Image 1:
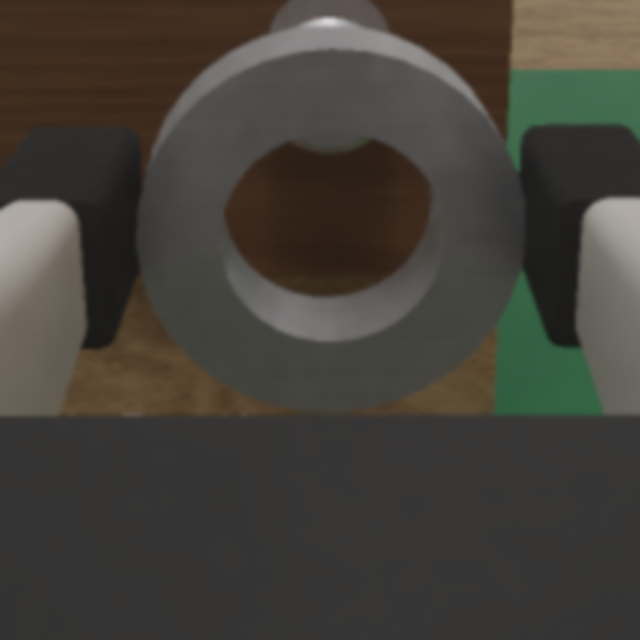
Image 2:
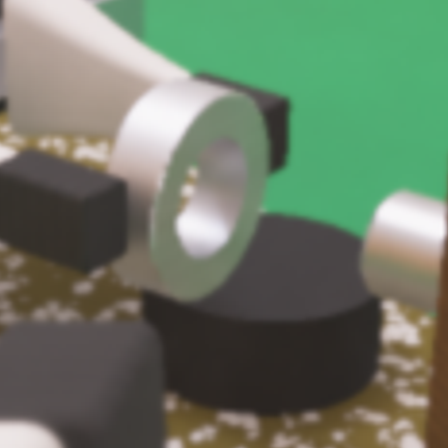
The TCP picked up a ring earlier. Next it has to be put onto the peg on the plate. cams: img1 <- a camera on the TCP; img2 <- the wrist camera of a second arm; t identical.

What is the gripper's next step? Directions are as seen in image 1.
Tilt the ring's back end 3° left, pivoting on its leading end. Shift the ring 2 mm towards the camera. Then guide it straight on.
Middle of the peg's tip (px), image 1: (329, 90)
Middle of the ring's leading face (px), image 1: (327, 202)
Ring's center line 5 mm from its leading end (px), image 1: (330, 221)
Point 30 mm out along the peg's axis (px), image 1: (329, 174)
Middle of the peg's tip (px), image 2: (385, 241)
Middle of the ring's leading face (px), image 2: (213, 197)
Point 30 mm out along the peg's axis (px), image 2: (222, 188)
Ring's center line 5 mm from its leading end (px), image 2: (187, 189)
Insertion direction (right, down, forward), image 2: [0.88, 0.31, -0.35]
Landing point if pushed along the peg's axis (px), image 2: (384, 253)
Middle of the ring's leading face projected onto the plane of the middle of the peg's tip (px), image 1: (327, 107)
